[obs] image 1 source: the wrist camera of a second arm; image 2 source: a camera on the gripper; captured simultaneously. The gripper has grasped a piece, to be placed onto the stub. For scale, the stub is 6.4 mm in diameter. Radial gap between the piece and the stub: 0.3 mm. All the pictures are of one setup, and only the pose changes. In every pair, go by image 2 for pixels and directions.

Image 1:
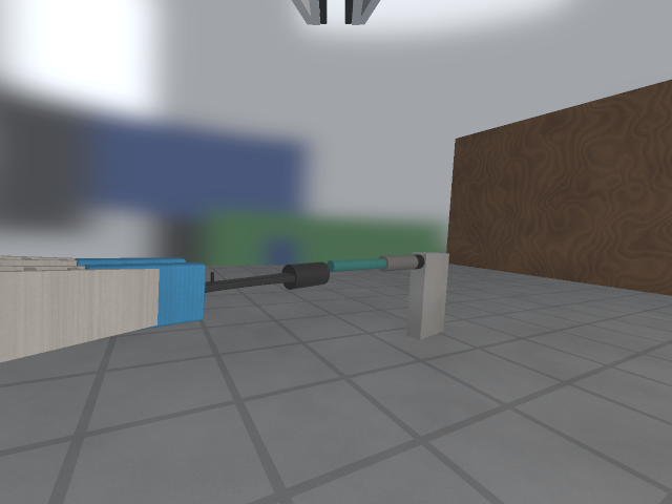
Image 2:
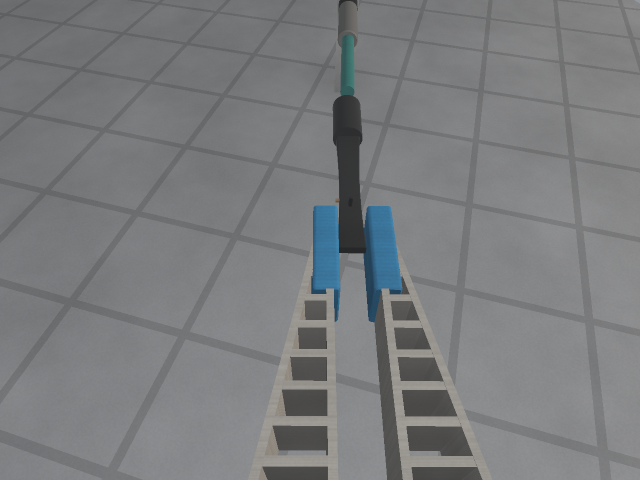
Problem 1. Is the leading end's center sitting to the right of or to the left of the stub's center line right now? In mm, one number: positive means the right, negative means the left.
-0.3
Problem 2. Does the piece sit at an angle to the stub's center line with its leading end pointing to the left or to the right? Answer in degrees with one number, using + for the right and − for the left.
-1.6
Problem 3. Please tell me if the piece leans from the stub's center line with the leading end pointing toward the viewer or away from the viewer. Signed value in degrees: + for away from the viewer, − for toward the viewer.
-1.8
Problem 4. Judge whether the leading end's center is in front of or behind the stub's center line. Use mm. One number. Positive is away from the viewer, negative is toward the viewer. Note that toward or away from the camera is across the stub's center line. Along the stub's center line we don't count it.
+3.5
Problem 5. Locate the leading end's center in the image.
(346, 106)
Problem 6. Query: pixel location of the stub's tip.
(347, 92)
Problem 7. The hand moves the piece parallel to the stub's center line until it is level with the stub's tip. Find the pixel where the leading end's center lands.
(346, 99)

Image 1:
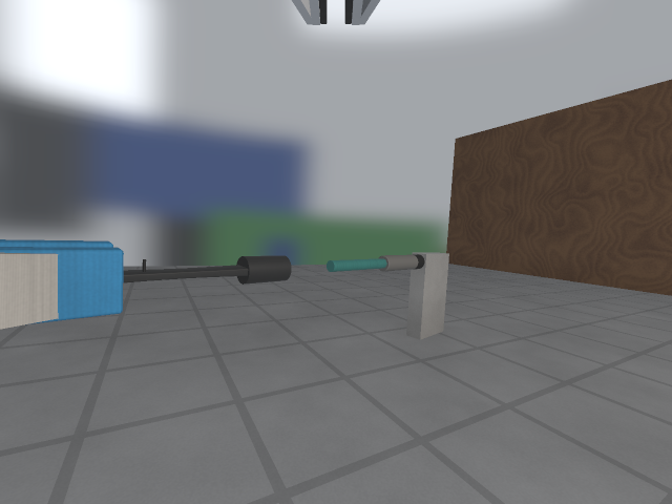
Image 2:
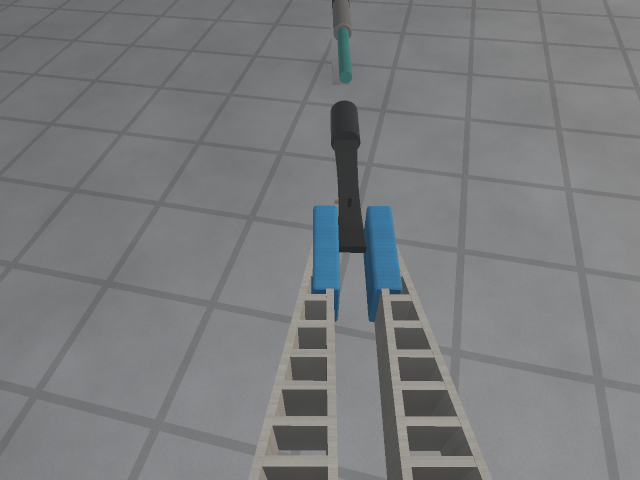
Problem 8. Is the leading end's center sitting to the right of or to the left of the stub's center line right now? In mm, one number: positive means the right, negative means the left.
-1.9
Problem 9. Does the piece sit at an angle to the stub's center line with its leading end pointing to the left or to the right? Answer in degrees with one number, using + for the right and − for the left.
0.0
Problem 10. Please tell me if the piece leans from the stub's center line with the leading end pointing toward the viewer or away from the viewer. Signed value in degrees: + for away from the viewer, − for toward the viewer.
0.0
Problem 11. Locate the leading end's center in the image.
(343, 112)
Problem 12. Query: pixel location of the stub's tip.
(345, 77)
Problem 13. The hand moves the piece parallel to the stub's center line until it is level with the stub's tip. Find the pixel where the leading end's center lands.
(341, 77)

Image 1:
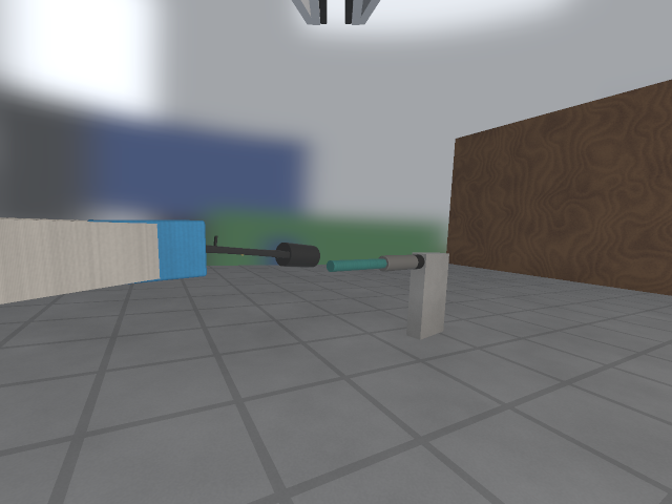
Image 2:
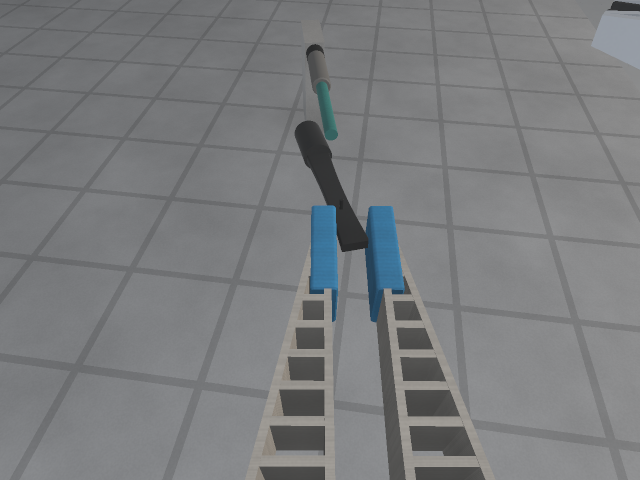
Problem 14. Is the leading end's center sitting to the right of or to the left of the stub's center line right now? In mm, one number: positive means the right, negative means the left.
-10.9
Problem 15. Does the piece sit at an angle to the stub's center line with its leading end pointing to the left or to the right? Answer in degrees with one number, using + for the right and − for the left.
-8.1
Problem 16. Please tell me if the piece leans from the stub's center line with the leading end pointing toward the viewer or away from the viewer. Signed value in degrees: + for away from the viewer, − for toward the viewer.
+3.5
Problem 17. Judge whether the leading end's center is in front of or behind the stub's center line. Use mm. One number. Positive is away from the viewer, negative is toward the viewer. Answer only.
-6.0
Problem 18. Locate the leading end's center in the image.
(307, 132)
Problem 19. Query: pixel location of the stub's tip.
(331, 135)
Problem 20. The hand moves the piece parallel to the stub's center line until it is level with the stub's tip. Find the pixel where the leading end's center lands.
(306, 128)

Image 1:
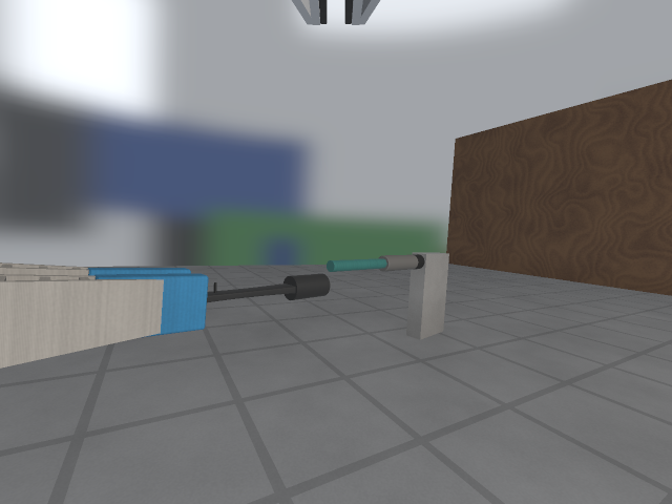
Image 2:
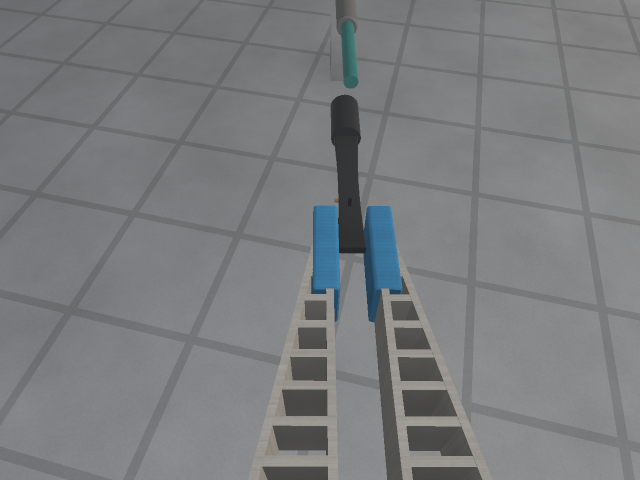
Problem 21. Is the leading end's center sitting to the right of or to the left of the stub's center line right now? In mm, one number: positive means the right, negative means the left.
-3.5
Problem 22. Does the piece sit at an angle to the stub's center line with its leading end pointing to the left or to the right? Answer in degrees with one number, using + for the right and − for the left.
0.0
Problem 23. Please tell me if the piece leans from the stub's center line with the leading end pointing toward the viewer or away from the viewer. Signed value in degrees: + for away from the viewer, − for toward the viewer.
0.0
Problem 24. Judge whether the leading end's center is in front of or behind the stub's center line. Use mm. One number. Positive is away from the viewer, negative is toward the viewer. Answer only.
+10.0
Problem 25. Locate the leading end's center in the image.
(344, 106)
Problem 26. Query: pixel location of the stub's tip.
(350, 82)
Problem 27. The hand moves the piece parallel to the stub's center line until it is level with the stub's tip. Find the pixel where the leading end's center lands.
(344, 102)
